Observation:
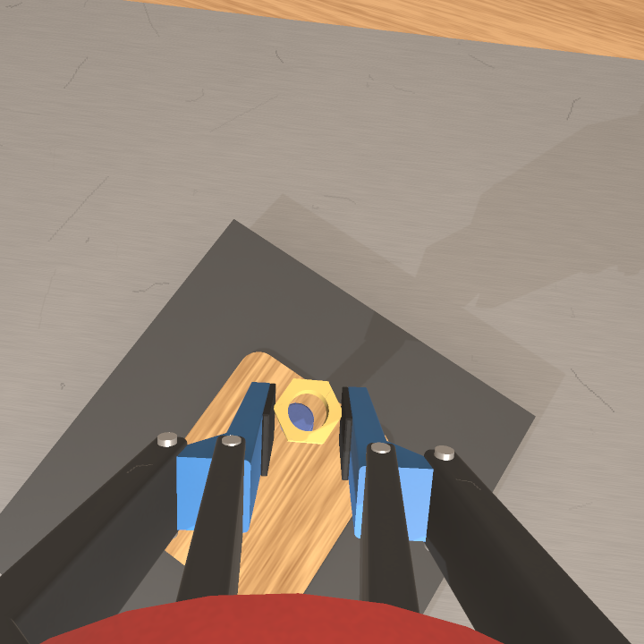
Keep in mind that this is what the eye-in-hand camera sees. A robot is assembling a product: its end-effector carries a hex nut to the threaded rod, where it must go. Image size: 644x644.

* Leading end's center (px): (306, 413)
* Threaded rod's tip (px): (296, 420)
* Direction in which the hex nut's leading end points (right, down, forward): [-0.06, 0.25, 0.97]
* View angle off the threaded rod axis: 5°
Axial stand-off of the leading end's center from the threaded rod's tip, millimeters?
Unclear from nearly end-on: about 0 to 17 mm. A look from the side would settle it.
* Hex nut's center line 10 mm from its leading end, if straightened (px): (307, 410)
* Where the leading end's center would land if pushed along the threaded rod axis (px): (306, 414)
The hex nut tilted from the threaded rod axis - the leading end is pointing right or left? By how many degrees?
Left, 2°
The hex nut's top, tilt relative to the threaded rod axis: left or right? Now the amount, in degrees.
Right, 2°
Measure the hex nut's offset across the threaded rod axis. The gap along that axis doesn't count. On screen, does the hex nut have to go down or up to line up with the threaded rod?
Down
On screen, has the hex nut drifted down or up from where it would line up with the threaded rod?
Up
